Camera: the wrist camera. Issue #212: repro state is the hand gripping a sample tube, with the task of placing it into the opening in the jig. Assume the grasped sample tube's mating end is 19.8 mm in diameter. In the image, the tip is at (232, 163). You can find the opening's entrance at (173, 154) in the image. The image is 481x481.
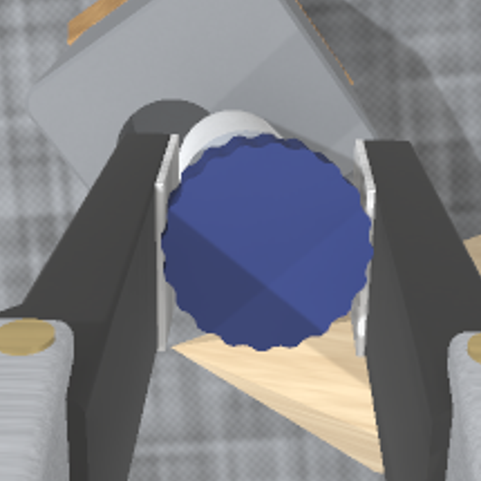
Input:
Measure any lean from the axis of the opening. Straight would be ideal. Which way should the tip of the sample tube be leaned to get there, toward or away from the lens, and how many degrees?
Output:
Toward the lens, 9.0°
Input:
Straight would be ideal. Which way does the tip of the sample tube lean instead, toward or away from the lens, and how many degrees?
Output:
Away from the lens, 9.0°
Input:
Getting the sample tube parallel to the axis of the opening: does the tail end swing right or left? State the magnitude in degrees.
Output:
left, 3.0°
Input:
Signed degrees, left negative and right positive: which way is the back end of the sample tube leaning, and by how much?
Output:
+3.0°
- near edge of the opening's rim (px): (179, 99)
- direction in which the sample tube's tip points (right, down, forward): [-0.10, -0.14, 0.98]
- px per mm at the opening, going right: 5.5
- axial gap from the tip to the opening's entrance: 2 mm
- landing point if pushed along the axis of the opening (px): (232, 161)
